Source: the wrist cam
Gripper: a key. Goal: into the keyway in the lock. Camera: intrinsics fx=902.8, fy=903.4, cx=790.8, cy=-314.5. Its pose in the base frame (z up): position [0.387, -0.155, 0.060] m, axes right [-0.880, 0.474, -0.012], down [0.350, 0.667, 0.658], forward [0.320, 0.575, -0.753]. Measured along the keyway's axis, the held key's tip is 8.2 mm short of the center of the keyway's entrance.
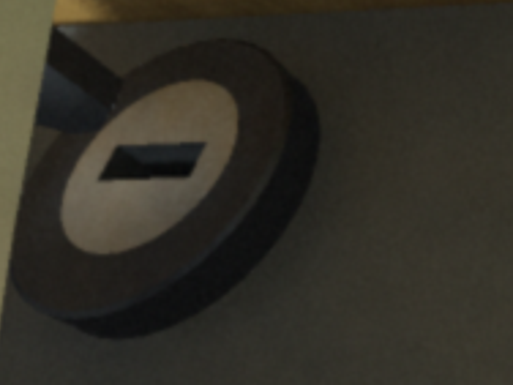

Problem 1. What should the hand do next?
Twist the key 4 degrees clockwise, as seen from its tail end. Then guide it straight in.
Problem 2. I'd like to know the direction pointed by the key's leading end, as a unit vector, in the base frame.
[0.37, 0.93, 0.00]
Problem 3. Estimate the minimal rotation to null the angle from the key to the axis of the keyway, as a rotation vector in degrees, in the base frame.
[0, 0, 0]
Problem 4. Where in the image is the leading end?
(93, 118)
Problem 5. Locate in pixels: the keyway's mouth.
(152, 161)
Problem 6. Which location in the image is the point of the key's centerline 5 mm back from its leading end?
(51, 88)
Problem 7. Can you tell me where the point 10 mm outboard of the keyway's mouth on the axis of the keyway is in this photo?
(76, 108)
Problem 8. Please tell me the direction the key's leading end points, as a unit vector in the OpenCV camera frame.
[0.12, 0.75, 0.65]
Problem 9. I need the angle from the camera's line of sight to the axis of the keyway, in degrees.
44 degrees
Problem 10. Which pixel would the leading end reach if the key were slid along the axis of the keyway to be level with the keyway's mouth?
(155, 161)
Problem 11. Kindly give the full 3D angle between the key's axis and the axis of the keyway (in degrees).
0 degrees
